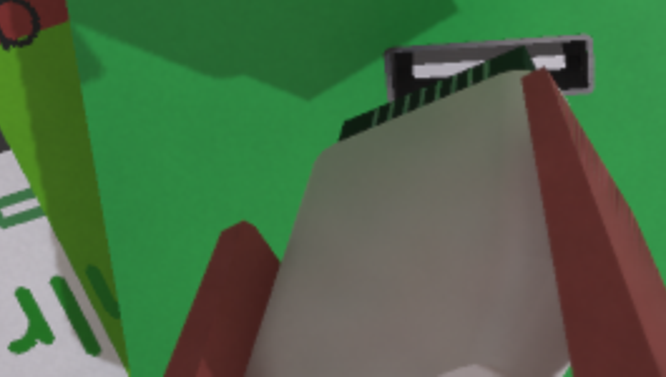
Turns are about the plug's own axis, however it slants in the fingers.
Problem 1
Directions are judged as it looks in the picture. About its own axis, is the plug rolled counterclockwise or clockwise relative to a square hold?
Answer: clockwise
